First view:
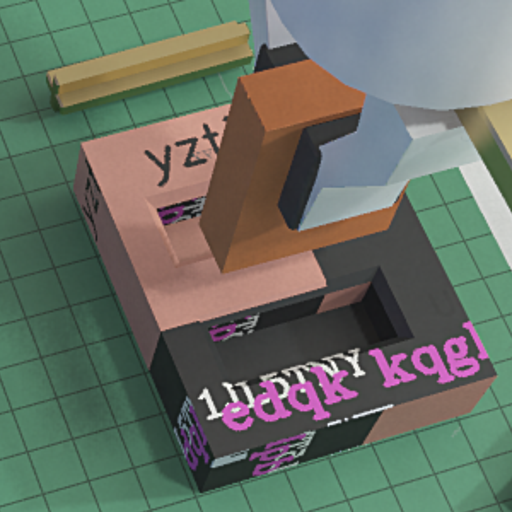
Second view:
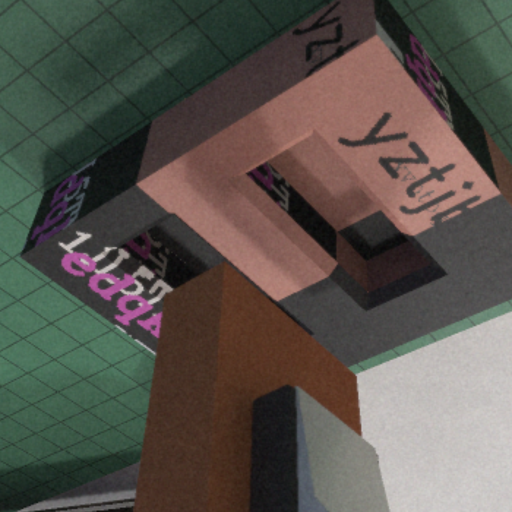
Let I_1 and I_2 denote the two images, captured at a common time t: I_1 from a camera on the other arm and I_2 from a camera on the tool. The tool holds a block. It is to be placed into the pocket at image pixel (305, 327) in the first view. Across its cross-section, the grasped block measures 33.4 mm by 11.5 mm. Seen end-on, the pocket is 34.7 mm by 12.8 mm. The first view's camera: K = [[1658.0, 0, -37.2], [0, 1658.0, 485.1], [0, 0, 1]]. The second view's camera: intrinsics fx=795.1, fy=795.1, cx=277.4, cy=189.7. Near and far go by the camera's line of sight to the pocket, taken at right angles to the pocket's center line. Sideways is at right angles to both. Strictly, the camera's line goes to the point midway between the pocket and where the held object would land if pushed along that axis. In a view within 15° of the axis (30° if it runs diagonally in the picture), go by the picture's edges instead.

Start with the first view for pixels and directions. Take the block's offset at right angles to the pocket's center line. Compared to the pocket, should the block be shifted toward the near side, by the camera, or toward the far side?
Toward the near side, 9.4 mm.
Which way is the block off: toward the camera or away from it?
Away from the camera, 9.4 mm.
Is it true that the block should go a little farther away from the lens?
No
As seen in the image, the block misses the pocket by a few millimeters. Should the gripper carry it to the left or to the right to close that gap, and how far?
To the right, 9.8 mm
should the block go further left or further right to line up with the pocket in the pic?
further right
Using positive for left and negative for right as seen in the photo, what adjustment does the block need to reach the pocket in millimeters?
-9.8 mm
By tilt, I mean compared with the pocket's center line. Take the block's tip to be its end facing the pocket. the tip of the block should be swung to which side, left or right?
left
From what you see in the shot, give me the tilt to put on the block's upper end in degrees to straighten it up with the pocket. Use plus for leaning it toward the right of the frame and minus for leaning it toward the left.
2°
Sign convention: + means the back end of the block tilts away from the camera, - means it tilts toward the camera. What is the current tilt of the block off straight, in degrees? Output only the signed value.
+2
